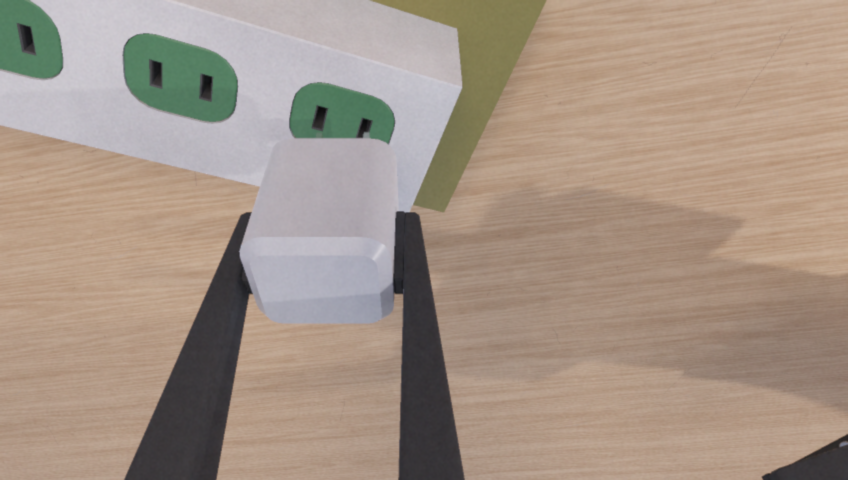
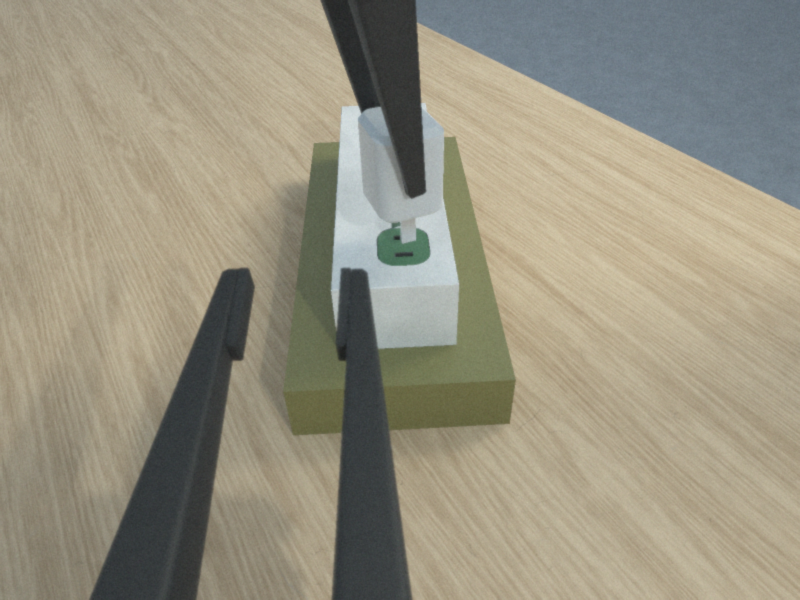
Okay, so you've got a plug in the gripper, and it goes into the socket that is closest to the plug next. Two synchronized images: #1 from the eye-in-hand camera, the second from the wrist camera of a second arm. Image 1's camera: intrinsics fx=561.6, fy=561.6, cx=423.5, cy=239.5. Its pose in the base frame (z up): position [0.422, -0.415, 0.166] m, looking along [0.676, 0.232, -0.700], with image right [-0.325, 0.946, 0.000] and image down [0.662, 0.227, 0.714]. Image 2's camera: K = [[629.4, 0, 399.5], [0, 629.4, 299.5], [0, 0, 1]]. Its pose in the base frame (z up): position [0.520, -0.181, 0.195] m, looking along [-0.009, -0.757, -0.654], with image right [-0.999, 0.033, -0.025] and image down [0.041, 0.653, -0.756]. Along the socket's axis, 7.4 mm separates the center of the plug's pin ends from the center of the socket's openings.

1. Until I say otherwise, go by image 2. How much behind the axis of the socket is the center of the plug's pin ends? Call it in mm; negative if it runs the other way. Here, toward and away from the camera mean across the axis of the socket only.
-1.4
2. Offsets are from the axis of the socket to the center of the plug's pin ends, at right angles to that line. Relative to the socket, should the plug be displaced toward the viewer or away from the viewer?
Away from the viewer
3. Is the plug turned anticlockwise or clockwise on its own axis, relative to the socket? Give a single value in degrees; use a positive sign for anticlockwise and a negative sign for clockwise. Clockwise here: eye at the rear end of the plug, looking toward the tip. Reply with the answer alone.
18
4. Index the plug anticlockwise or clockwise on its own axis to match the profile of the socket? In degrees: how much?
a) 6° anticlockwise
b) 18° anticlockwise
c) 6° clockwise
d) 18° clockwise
d
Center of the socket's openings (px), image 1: [342, 124]
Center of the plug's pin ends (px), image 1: [344, 141]
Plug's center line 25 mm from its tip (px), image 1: [334, 202]
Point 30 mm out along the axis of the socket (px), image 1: [329, 194]
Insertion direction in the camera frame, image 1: [0.00, -0.71, 0.70]
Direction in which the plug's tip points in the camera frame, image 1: [0.00, -0.71, 0.70]
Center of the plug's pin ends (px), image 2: [403, 233]
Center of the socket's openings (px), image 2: [403, 245]
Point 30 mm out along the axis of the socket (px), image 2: [401, 186]
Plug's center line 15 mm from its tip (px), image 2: [402, 204]
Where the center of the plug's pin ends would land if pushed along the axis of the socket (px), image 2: [403, 247]
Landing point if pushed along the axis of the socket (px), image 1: [347, 125]
